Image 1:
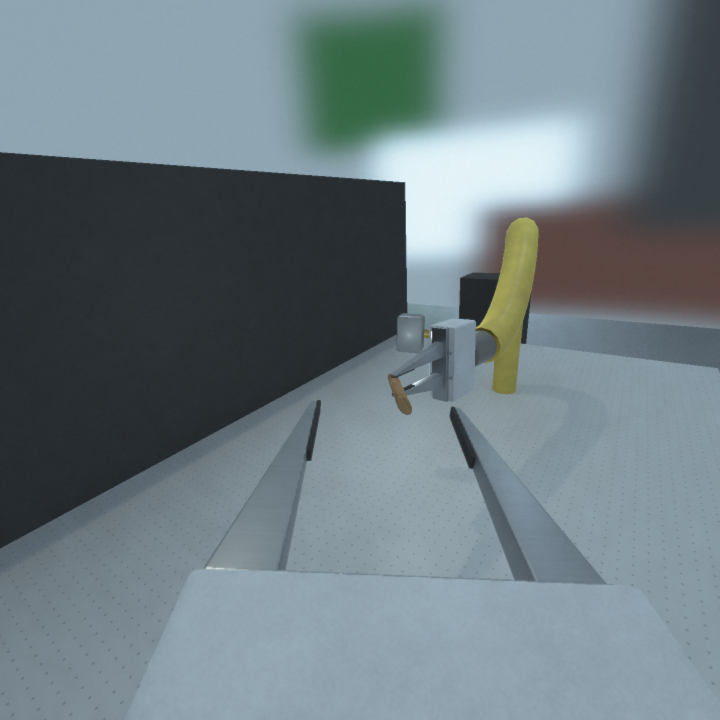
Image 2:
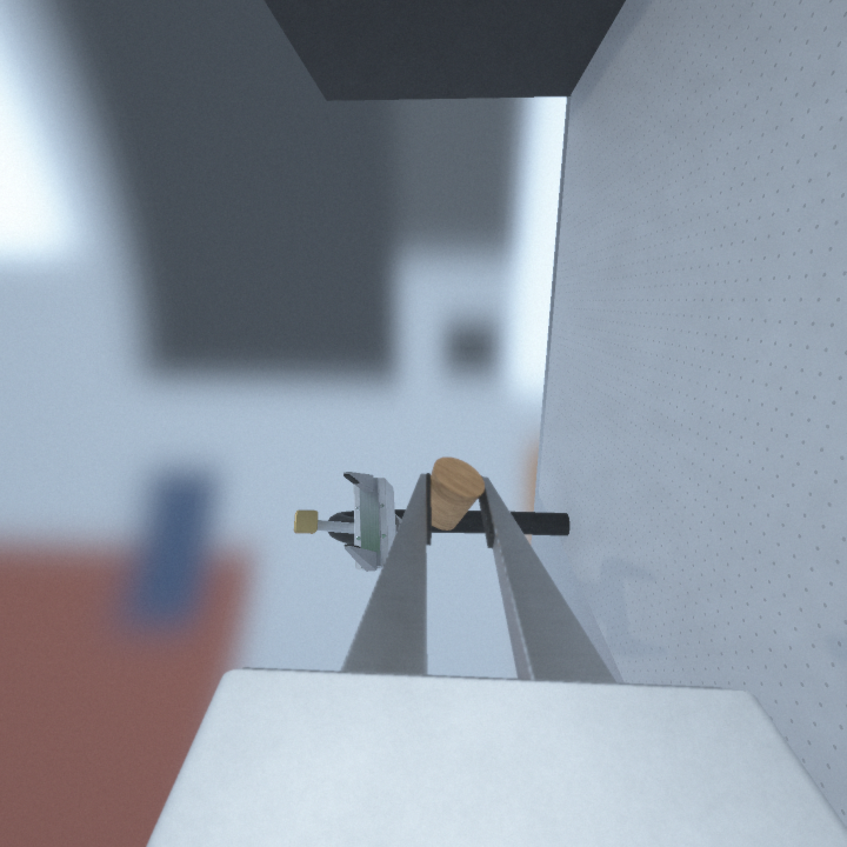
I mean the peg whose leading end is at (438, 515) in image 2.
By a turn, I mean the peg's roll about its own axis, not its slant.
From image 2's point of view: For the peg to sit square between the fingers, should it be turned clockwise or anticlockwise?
anticlockwise
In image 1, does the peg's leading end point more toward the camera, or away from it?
toward
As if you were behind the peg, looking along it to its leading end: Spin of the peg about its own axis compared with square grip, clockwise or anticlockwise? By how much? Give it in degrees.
clockwise, 29 deg
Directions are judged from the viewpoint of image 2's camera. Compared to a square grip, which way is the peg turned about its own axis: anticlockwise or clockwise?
clockwise
